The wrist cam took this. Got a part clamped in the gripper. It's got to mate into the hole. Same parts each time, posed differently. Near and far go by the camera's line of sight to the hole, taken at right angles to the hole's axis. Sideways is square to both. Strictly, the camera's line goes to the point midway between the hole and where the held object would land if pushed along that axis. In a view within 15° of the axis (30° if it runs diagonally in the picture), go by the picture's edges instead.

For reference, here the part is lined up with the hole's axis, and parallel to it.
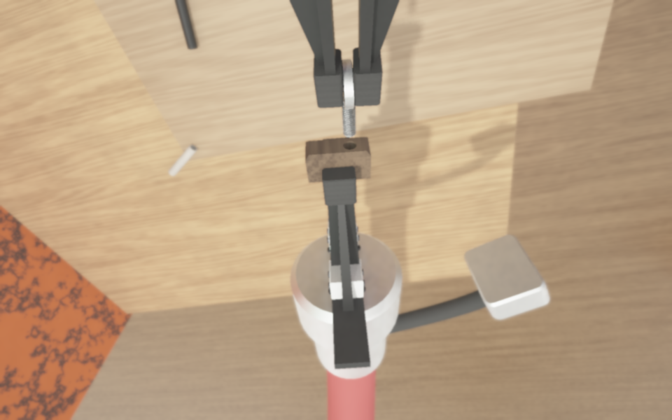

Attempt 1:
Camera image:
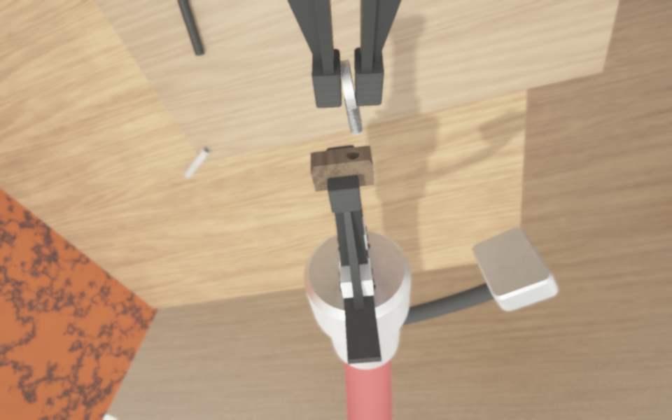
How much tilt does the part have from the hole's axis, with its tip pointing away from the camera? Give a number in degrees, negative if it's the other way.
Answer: 2
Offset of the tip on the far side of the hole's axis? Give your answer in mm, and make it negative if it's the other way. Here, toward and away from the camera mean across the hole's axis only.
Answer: 0.1
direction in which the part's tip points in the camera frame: [0.18, 0.57, 0.80]

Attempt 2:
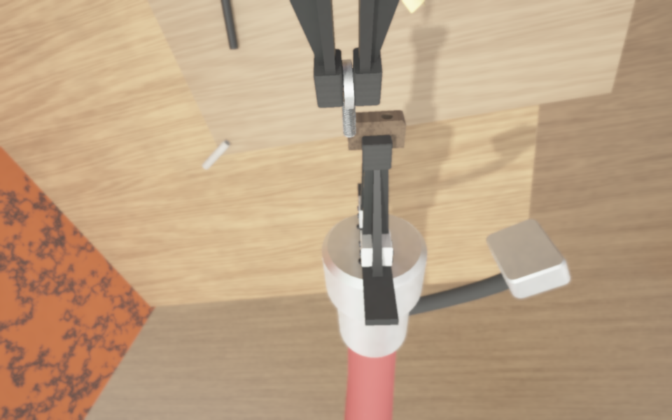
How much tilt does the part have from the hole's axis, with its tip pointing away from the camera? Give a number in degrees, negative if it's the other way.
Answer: 3
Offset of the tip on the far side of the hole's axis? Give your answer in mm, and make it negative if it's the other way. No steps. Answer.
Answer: -28.6
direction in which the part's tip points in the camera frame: [0.06, 0.65, 0.76]

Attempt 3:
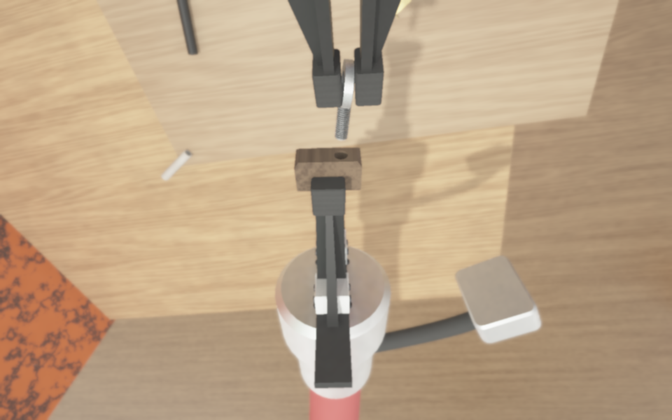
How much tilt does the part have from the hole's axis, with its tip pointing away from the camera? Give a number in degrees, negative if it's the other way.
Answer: -6
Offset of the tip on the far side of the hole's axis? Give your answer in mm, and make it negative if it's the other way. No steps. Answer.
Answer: 3.0
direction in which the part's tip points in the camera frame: [-0.09, 0.76, 0.65]

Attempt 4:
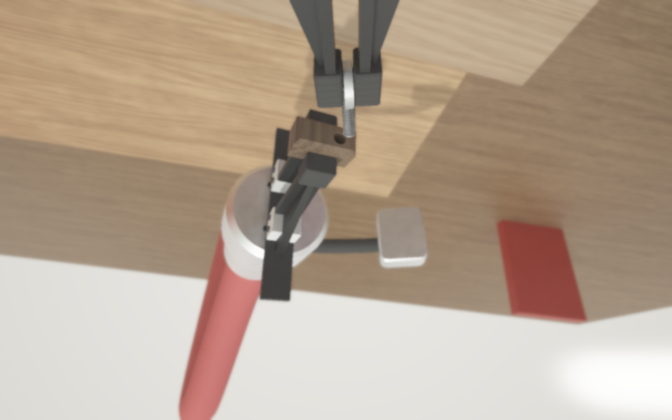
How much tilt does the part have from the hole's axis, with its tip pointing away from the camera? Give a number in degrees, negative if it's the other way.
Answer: -7
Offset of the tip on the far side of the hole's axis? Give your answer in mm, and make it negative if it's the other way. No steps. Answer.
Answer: -1.1
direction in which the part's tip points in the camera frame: [0.06, 0.65, 0.76]

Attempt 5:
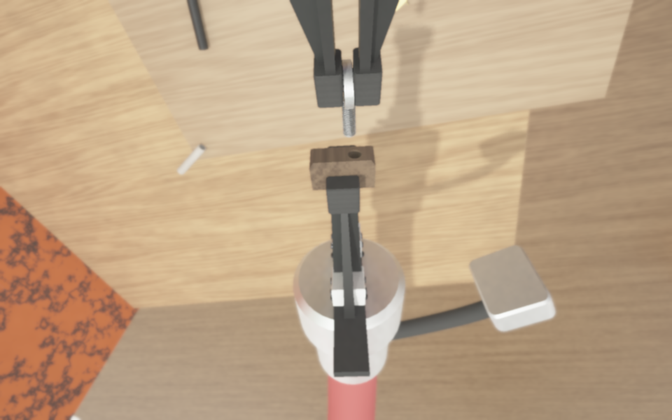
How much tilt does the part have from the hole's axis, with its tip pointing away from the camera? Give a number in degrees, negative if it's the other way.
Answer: 0
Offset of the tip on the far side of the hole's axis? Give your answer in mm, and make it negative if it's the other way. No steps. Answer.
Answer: 3.8
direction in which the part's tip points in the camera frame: [0.06, 0.65, 0.76]

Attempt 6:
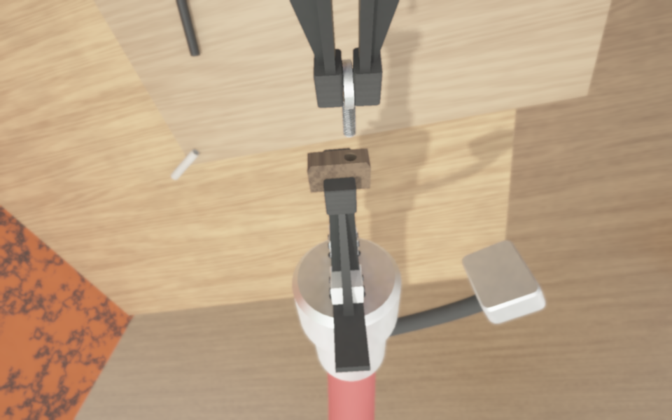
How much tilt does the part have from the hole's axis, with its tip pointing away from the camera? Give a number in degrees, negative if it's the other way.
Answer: 0
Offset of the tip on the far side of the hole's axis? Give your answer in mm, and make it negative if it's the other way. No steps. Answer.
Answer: -0.1
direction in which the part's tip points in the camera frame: [0.06, 0.65, 0.76]

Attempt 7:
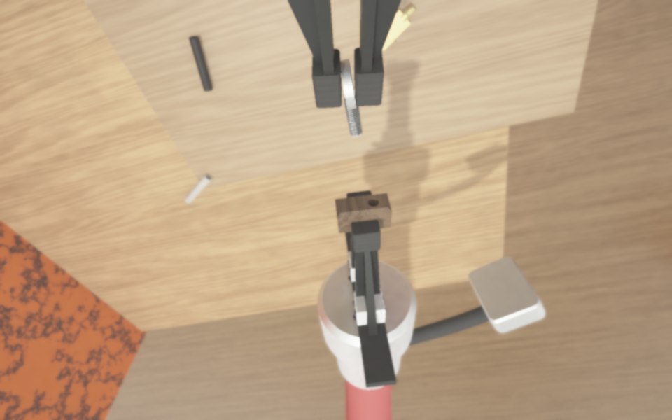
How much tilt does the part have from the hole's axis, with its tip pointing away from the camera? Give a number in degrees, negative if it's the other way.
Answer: 0
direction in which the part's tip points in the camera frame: [0.18, 0.63, 0.75]
